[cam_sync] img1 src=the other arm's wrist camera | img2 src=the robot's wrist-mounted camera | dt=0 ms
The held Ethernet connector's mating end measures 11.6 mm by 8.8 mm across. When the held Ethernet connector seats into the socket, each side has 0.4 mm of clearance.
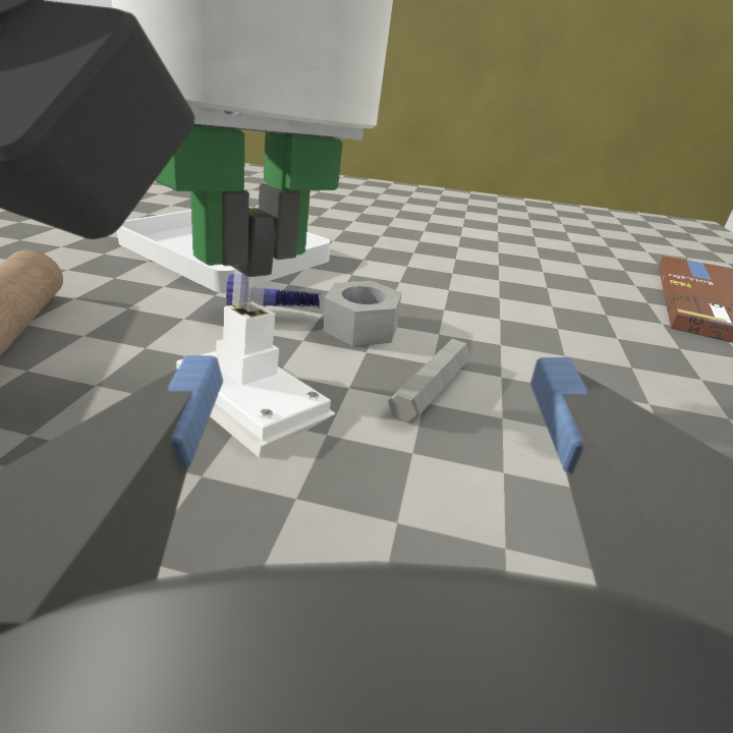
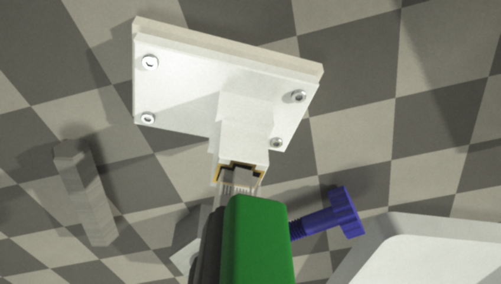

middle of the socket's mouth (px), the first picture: (249, 309)
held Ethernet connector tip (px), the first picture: (247, 305)
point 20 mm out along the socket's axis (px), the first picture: (252, 262)
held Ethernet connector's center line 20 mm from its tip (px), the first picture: (251, 257)
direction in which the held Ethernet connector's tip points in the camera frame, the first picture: [-0.20, 0.86, 0.47]
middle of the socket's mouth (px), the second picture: (238, 176)
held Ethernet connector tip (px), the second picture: (238, 179)
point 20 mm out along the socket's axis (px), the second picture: (236, 239)
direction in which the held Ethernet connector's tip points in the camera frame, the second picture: [0.05, -0.69, 0.72]
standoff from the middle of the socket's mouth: 2 mm
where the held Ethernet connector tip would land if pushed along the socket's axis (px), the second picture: (238, 173)
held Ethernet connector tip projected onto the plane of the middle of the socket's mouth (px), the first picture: (247, 310)

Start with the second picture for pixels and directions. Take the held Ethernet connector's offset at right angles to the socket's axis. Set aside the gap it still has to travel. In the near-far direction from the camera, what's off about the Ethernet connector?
It's too near the camera.

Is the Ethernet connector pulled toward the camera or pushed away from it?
pulled

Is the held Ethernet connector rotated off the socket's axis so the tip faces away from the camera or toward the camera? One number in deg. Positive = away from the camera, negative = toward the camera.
1

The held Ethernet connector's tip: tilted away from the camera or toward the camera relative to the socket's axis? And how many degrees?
1° away
